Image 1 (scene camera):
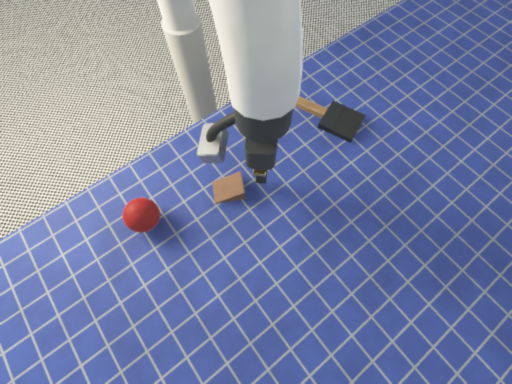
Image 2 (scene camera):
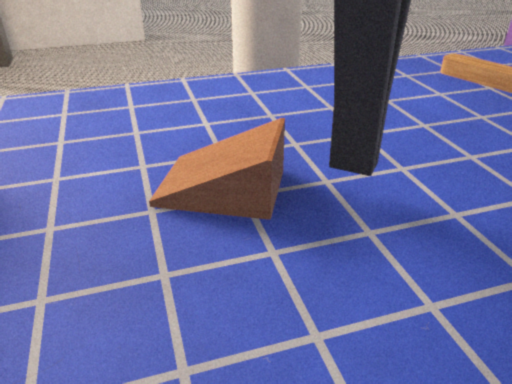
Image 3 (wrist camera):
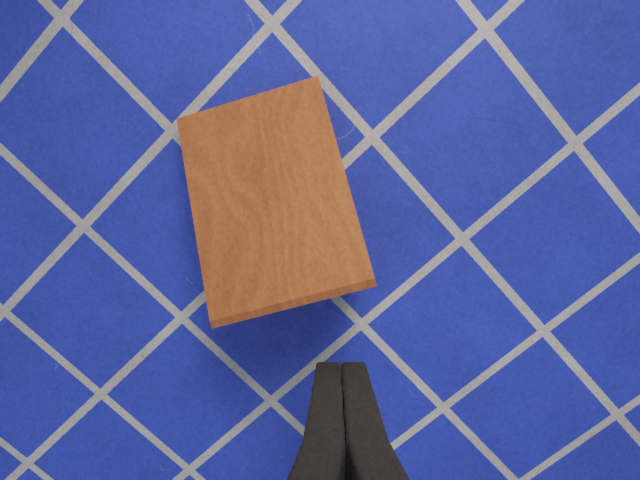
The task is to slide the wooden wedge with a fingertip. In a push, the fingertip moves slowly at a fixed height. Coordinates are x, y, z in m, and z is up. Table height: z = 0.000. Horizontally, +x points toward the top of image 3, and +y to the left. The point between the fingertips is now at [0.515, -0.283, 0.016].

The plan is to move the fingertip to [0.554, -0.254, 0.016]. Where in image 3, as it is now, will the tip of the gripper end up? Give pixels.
[232, 255]

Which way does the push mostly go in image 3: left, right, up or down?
up

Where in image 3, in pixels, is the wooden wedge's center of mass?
[279, 218]

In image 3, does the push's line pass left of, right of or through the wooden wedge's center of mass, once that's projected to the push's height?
Left of it

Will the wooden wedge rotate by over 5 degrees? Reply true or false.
true
